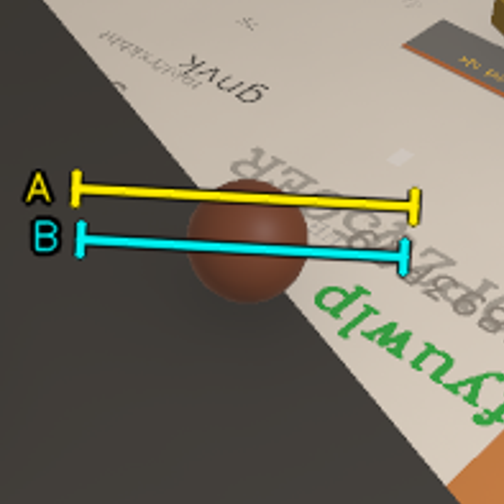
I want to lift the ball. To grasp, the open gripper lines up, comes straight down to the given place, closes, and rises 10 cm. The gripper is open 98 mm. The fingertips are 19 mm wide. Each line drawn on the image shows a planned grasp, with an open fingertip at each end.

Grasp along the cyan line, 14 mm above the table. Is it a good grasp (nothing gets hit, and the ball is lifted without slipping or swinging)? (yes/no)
yes
